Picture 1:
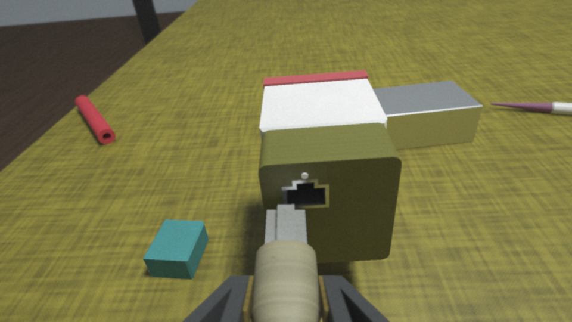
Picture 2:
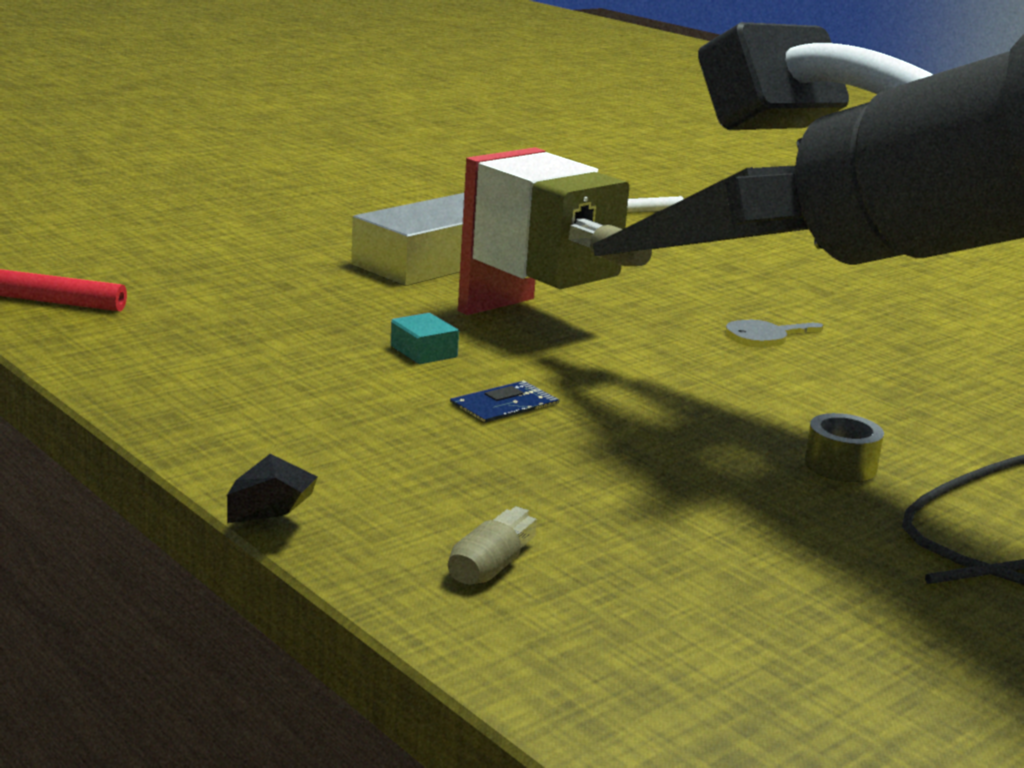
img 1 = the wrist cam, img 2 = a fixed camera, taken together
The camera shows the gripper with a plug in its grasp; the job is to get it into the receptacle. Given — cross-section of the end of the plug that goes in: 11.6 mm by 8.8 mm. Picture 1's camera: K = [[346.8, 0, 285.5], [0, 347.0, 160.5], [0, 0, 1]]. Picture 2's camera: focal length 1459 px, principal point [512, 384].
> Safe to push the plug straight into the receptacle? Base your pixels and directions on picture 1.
Not yet. Twist the plug 4.6° anticlockwise, as seen from its tail end. Shift the plug 6.5 mm to the right and 4.5 mm nearer to the camera. Then push it straight in.
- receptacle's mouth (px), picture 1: [306, 197]
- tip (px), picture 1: [285, 217]
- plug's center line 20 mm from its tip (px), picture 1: [285, 270]
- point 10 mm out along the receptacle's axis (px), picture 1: [307, 220]
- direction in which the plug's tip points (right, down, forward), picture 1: [0.00, -0.58, 0.82]
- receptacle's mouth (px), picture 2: [583, 217]
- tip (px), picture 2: [578, 231]
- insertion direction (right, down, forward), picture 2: [-0.67, -0.32, 0.67]
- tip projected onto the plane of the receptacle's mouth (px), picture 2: [572, 229]
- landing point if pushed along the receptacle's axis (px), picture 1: [285, 208]
